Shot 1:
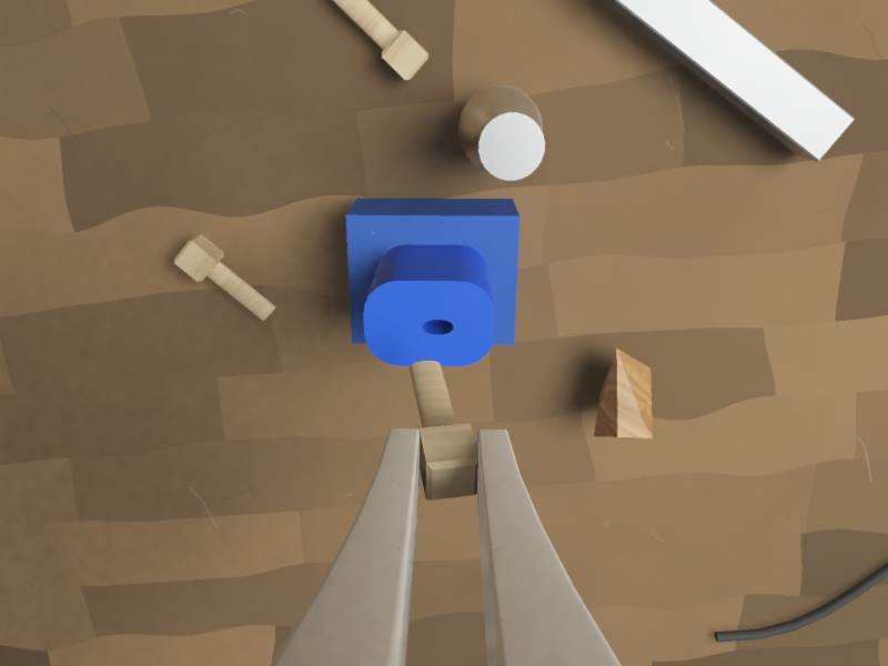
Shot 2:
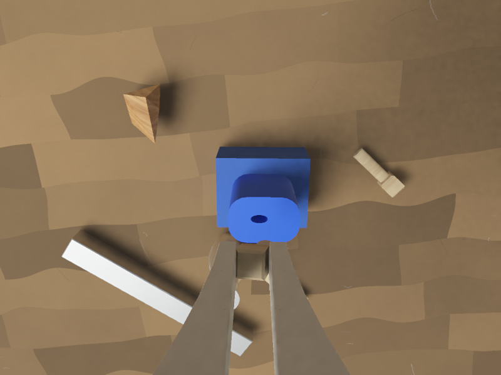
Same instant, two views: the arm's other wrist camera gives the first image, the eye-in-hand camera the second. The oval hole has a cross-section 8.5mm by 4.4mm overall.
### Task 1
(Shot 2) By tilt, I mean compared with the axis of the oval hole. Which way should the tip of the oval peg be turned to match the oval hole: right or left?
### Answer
Left
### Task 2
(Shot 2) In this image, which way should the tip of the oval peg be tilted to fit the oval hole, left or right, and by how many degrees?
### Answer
Left, 10 degrees
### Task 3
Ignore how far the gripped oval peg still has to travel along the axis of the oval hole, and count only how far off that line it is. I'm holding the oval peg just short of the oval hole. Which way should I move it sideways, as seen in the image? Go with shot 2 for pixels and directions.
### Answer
Left.
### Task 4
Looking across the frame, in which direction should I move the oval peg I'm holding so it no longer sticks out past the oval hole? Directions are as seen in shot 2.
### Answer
To the left.
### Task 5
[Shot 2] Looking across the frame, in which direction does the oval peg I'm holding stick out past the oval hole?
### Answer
To the right.
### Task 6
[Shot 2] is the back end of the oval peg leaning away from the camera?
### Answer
no
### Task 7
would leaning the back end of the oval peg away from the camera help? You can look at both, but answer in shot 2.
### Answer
yes
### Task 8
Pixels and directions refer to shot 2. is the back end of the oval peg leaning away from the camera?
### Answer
no
